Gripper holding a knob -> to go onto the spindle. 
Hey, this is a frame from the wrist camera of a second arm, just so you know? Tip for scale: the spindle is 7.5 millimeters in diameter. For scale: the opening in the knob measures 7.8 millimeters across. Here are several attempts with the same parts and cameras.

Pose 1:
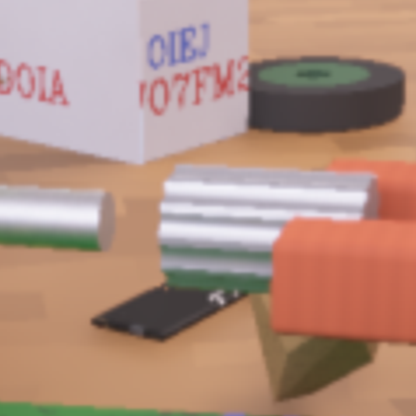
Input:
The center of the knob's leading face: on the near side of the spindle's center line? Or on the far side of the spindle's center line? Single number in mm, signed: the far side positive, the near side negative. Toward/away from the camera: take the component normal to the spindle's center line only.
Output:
0.0
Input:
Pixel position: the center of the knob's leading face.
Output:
(176, 226)
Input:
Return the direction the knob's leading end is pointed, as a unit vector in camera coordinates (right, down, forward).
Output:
[-0.95, -0.10, 0.31]

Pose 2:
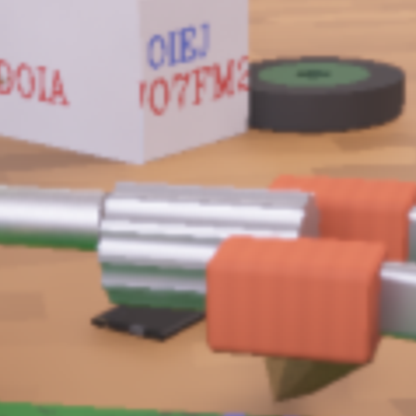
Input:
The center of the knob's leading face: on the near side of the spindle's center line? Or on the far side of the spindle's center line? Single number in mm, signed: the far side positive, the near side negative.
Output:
-1.7
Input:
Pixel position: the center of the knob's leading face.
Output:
(118, 243)
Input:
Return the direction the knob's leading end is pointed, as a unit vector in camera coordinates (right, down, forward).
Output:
[-0.95, -0.10, 0.31]

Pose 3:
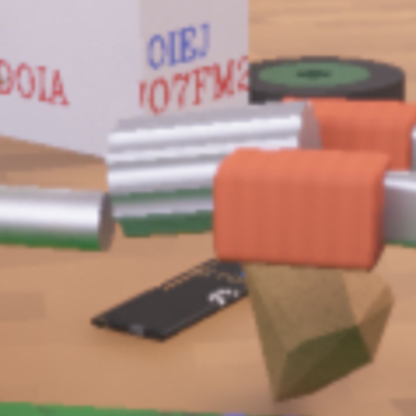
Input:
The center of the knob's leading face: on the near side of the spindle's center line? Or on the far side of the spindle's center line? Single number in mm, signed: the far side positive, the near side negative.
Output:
3.8
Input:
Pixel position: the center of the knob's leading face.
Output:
(126, 178)
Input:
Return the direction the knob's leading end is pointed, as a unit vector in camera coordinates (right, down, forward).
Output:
[-0.94, 0.01, 0.35]

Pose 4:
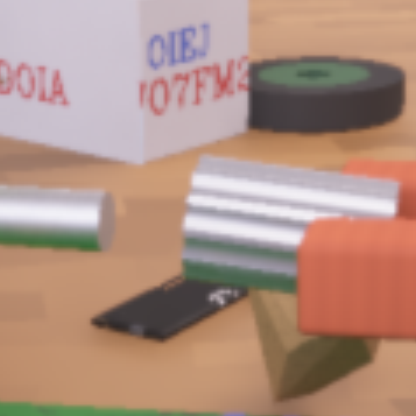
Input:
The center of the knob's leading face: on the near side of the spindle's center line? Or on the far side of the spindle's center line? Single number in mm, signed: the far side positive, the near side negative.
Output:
-1.0
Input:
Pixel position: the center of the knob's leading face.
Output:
(193, 217)
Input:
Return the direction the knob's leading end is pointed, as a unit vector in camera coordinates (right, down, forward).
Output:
[-0.97, -0.17, 0.18]

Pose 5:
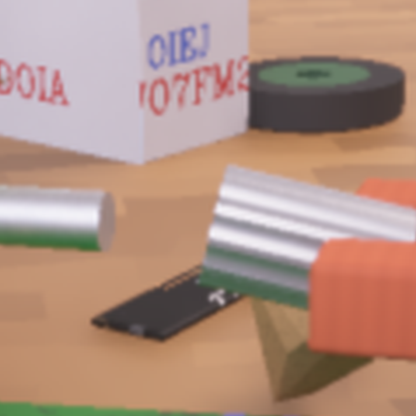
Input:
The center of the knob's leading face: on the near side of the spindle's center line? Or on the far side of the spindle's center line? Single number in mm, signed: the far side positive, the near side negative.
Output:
1.3
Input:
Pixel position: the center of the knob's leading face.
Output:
(212, 224)
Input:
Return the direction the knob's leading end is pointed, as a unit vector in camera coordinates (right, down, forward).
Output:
[-0.97, -0.24, 0.04]

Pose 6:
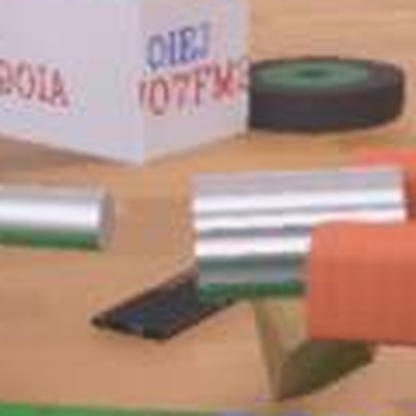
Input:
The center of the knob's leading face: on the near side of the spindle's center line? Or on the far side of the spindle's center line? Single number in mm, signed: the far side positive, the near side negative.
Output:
-4.9
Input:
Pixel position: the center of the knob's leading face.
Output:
(196, 239)
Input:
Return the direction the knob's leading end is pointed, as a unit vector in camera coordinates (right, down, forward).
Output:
[-1.00, 0.04, 0.09]

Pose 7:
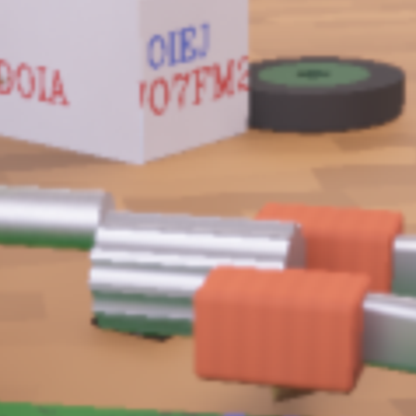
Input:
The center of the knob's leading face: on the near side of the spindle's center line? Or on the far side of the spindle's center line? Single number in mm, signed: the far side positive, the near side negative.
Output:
1.8
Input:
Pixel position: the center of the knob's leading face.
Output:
(109, 270)
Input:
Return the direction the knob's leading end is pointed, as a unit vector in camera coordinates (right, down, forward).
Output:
[-0.95, -0.10, 0.31]
